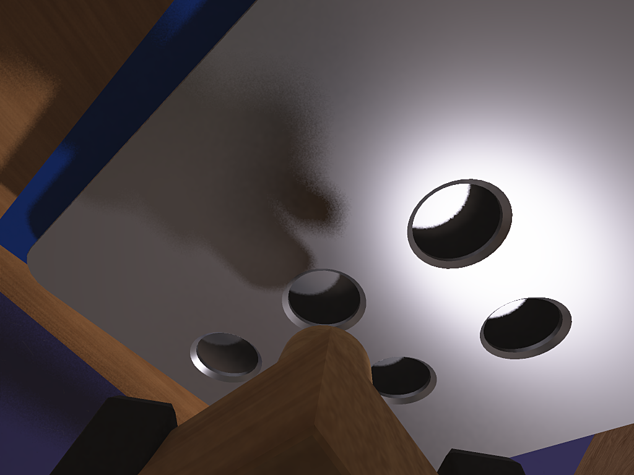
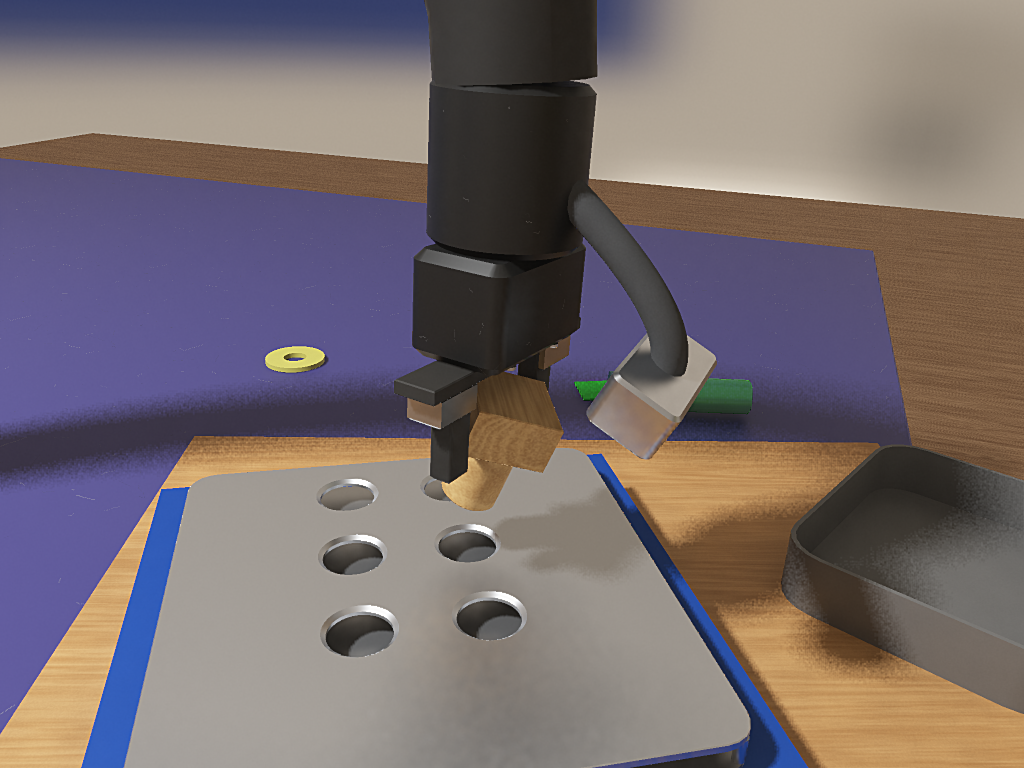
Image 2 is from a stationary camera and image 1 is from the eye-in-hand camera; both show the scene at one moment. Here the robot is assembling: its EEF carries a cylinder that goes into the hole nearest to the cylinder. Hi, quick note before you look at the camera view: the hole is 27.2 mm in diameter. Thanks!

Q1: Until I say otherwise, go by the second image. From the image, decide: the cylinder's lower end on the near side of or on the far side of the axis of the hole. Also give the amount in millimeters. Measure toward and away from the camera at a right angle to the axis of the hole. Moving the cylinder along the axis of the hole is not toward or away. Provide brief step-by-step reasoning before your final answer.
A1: The second image: tip at [467, 493], hole at [467, 542]
The first image: tip at [325, 366], hole at [323, 303]
Let g be the gap along the axis, d the offset away from the second image's camera, and s the offset to the right in the second image
s ≈ -0.3 mm
In the second image it looks 21.8 mm out along the axis: 0.83 g + 0.56 d = 21.8
In the first image it looks 1.3 mm across the axis (right is positive): -0.87 d - 0.49 s = 1.3
Solving: g = 27.2 mm, d = -1.3 mm
=> near side, 1.3 mm

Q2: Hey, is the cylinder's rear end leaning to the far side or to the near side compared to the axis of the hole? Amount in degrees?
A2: near side, 6°

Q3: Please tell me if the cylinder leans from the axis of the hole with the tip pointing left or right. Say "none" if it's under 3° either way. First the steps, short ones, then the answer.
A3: Tip at [467, 493]
50 mm back along its center line: [509, 406]
If it were straight, that would be at [468, 393]
The difference has a component of 40.7 px right
At about 2.34 px/mm, that's 40.7 / 2.34 = 17.4 mm
Its rear end leans asin(17.4 / 50) = 20° that way, so its tip points left
=> left
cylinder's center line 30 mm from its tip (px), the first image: [310, 452]
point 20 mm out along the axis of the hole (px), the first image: [321, 346]
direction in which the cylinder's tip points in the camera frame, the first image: [0.13, -0.12, 0.98]
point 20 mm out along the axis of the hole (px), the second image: [467, 505]
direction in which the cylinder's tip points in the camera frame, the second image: [-0.38, 0.80, 0.45]
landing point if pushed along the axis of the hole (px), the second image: [466, 544]
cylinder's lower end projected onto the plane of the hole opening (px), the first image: [327, 302]

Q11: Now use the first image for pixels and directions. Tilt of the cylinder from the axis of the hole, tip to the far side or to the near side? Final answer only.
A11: far side

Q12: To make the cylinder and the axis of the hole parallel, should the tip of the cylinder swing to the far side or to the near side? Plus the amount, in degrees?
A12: near side, 21°

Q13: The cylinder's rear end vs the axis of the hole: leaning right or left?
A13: left

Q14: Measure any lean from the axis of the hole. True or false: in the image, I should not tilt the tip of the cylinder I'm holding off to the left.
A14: False
